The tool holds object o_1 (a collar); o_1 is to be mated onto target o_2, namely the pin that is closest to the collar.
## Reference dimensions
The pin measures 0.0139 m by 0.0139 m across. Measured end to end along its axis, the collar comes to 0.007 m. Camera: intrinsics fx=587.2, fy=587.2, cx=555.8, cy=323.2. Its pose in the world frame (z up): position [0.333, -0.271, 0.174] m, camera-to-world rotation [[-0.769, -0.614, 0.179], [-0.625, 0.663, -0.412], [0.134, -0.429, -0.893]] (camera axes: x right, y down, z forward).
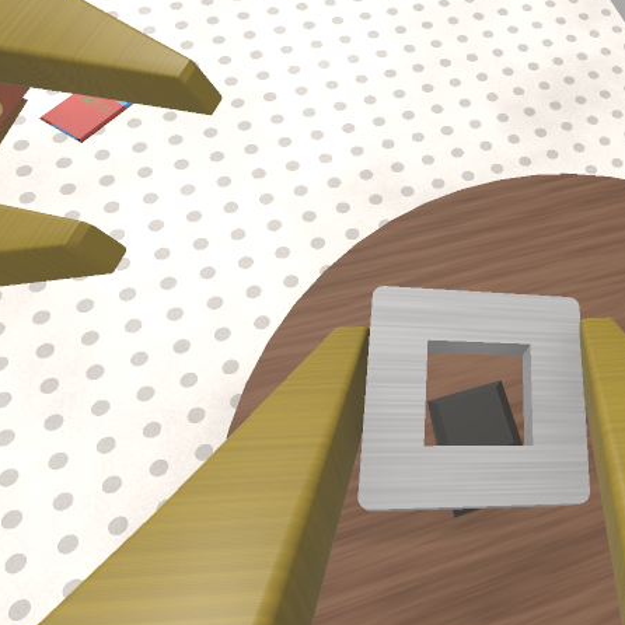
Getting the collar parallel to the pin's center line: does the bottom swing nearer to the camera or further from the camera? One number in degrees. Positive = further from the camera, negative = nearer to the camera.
-5
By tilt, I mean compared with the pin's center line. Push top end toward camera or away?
away
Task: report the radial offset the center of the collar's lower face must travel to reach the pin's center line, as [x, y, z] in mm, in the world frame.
[-1.1, 0.9, 0.0]
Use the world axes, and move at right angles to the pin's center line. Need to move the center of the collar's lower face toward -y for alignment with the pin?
No
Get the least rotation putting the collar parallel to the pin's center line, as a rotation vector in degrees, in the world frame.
[0, 8, 0]
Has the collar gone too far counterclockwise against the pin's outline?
No
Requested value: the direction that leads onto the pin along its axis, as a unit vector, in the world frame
[0.00, 0.00, -1.00]
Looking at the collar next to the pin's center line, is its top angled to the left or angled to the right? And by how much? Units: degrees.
6 degrees right
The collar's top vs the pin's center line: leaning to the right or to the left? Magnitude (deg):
6 degrees right
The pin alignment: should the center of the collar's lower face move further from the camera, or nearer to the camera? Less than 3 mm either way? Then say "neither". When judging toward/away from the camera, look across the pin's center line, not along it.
neither
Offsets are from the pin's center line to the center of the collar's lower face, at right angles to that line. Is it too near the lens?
No
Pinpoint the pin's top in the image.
x=475, y=423
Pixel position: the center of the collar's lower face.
x=474, y=401
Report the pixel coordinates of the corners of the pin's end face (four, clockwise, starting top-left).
x=437, y=403, x=496, y=386, x=514, y=443, x=453, y=462
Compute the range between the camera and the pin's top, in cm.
10.6 cm
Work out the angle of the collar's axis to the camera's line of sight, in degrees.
14
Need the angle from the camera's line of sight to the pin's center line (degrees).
16
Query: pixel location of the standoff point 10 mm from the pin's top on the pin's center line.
x=476, y=406
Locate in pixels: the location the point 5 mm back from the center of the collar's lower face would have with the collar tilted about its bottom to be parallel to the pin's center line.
x=475, y=392
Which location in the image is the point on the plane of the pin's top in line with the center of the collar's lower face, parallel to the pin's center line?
x=474, y=415
